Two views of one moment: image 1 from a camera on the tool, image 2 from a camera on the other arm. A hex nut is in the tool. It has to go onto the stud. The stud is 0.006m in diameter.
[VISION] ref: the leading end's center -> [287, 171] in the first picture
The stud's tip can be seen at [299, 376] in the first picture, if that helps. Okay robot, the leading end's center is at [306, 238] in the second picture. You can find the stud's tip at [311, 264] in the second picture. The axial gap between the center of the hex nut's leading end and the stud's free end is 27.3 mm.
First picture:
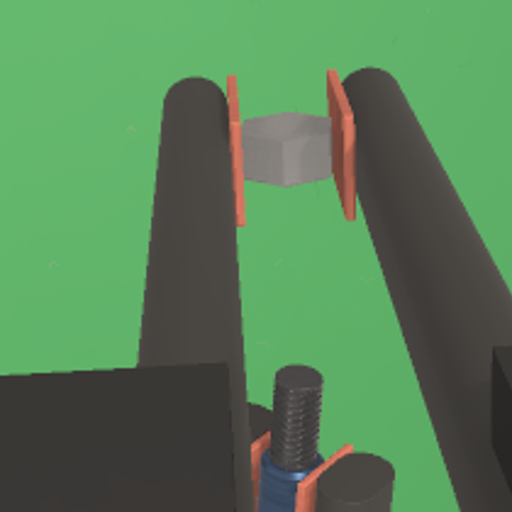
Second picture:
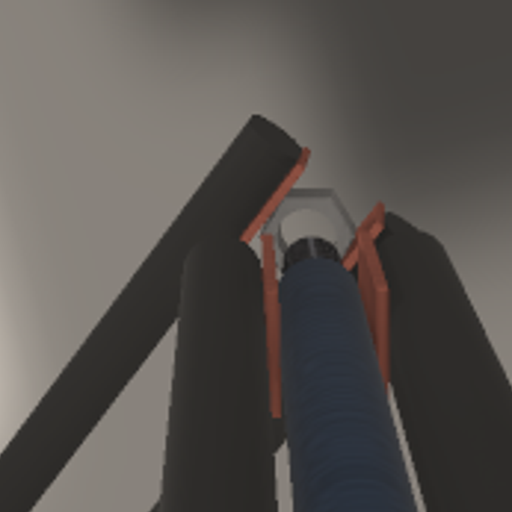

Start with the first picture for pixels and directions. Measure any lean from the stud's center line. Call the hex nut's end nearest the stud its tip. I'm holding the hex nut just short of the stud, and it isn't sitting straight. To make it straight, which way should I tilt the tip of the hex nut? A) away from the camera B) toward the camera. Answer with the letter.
A
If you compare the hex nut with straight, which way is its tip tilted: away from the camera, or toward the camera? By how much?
Toward the camera, 2.9 degrees
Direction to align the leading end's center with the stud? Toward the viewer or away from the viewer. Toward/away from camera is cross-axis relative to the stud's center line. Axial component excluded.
away
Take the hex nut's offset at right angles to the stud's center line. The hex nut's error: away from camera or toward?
Toward the camera.
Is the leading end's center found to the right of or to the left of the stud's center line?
left
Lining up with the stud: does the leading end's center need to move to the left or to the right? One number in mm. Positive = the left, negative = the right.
-3.0
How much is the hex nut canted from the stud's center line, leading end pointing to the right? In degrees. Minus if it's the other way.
6.0
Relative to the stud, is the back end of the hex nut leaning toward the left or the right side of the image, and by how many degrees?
Toward the left side, 6.0 degrees
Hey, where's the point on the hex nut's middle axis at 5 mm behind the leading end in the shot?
[286, 126]
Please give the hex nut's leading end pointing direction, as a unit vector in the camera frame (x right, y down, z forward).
[0.05, 0.95, 0.30]
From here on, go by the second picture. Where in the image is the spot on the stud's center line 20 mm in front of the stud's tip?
[302, 215]
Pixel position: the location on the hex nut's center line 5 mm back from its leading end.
[309, 227]
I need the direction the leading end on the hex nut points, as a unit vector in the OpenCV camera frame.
[-0.12, 0.28, -0.95]
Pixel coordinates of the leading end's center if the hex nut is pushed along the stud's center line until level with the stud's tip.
[318, 307]
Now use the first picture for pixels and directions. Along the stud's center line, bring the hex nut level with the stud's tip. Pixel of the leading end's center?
[272, 389]
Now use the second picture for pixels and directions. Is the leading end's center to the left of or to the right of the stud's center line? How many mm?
0.0 mm
